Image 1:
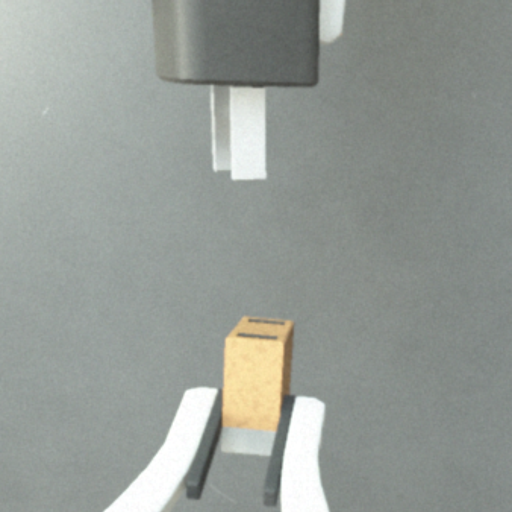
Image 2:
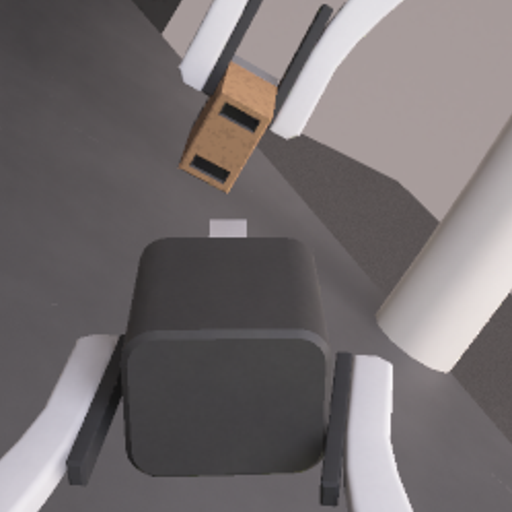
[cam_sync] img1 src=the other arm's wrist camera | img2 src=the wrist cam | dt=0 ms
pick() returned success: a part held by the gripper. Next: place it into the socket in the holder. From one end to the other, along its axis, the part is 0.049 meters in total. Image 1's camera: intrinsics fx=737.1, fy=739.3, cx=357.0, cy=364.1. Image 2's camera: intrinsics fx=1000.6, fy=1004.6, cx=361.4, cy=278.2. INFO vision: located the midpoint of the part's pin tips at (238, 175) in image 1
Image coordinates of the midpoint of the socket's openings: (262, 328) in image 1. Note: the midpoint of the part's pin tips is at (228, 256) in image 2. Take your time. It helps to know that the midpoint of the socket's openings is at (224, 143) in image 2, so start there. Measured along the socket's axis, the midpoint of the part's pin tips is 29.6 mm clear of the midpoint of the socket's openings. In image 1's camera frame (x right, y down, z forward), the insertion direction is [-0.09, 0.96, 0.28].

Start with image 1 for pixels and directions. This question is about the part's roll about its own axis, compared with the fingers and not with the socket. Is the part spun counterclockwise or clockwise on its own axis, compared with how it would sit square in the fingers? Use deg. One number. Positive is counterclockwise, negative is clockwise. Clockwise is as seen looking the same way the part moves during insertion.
1
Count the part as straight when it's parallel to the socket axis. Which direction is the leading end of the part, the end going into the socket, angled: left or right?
right
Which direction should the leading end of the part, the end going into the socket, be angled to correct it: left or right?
left
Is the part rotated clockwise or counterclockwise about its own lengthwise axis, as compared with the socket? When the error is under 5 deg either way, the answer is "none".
counterclockwise
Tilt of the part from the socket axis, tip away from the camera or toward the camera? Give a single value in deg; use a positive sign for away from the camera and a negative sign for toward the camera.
6
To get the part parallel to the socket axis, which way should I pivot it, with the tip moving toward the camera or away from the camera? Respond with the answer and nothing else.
toward
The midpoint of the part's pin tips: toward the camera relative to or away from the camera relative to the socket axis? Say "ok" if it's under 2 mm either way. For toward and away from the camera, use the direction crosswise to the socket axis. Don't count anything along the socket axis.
away
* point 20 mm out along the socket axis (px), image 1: (267, 230)
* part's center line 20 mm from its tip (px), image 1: (236, 68)
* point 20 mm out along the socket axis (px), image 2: (214, 186)
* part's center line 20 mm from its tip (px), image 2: (228, 308)
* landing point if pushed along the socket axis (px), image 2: (241, 186)
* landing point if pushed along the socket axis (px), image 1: (232, 318)
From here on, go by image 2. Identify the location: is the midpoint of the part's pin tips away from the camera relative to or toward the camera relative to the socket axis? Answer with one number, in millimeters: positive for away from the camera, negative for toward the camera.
8
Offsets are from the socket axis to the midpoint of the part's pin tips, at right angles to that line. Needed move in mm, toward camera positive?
8 mm
